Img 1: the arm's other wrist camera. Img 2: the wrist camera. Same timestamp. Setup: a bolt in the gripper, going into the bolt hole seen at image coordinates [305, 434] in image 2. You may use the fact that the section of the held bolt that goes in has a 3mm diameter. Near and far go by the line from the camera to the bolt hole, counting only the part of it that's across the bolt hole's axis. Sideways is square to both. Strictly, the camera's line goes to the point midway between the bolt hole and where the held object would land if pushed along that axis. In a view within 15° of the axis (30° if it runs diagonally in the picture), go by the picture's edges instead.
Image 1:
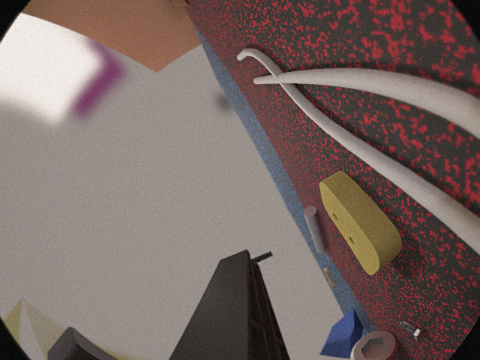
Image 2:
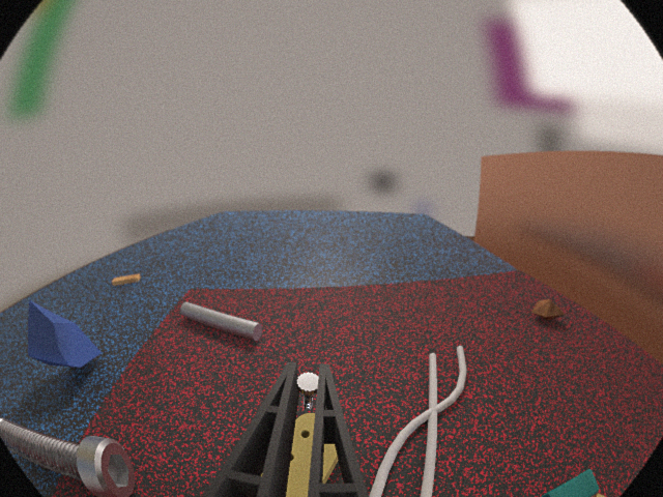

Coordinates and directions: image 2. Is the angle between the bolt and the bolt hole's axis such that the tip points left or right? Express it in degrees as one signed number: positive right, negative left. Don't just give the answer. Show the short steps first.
Tip at (307, 406)
10 mm back along its center line: (308, 392)
If it were straight, that would be at (306, 389)
The difference has a component of 2.0 px right
At about 3.14 px/mm, that's 2.0 / 3.14 = 0.6 mm
Its rear end leans asin(0.6 / 10) = 3° that way, so its tip points left
So: -3
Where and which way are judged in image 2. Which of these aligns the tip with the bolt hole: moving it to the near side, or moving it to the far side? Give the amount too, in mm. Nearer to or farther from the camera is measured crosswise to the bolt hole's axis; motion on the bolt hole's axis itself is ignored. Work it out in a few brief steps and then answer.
Image 2: tip at (307, 406), bolt hole at (305, 434)
Image 1: tip at (271, 253), bolt hole at (335, 217)
Let g be the gap along the axis, d the offset away from image 2's camera, and s the offset to the right in image 2
s ≈ 2.6 mm
In image 2 it looks 10.0 mm out along the axis: 0.47 g + 0.88 d - 0.02 s = 10.0
In image 1 it looks 30.6 mm out along the axis: 0.97 g + 0.22 d - 0.12 s = 30.6
Solving: g = 33.3 mm, d = -6.4 mm
So: far side, 6.4 mm
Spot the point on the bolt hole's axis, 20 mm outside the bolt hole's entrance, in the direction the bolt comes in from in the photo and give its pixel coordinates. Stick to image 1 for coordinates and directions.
(299, 238)
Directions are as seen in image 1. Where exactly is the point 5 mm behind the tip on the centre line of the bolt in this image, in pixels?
(261, 257)
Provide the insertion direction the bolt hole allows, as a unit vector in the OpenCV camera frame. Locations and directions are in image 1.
[0.87, -0.47, -0.13]
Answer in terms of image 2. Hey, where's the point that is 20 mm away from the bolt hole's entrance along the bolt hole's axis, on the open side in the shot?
(301, 412)
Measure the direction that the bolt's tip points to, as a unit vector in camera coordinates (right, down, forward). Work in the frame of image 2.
[-0.09, 0.92, 0.38]
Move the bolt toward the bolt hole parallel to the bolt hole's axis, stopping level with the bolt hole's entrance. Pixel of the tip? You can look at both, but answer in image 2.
(312, 445)
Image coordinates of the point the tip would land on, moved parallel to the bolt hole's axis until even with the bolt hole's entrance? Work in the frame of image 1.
(339, 216)
